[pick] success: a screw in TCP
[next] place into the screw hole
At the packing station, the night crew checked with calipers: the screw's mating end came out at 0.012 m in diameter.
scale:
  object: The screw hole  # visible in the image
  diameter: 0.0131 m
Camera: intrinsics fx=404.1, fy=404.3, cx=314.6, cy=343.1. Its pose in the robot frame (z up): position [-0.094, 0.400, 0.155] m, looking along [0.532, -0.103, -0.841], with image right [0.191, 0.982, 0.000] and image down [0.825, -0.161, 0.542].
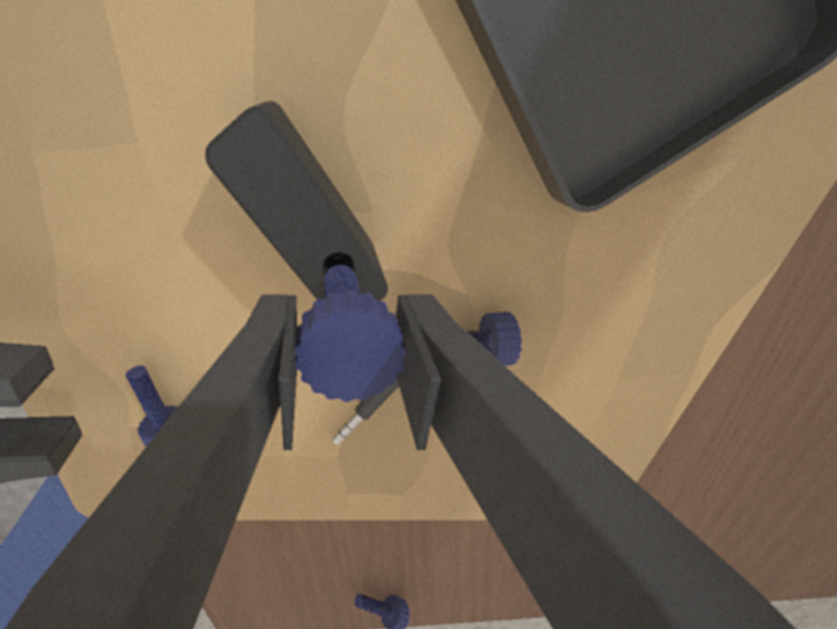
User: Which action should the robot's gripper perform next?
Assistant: It's lined up and straight, so slide it straight in.
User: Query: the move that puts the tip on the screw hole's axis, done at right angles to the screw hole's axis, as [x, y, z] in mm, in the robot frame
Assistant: [-0.5, 0.1, 0.0]
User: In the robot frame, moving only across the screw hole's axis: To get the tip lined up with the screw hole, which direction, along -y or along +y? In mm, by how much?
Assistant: +y, 0.1 mm
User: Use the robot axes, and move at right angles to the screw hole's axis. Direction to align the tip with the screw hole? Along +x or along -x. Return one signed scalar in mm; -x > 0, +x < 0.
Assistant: +0.5
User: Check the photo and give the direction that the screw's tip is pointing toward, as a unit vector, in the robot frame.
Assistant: [0.00, 0.00, -1.00]
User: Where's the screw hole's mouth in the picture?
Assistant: (338, 268)
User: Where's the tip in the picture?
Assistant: (340, 280)
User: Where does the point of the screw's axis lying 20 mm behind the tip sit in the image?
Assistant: (343, 306)
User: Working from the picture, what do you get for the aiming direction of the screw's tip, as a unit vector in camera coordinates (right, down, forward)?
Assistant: [0.00, -0.54, 0.84]
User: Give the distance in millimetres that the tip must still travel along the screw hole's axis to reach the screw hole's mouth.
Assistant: 10.2 mm
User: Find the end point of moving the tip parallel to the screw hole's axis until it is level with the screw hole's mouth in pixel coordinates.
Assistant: (338, 269)
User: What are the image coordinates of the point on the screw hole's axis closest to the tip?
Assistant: (340, 279)
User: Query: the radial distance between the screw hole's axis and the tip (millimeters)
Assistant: 0.5 mm
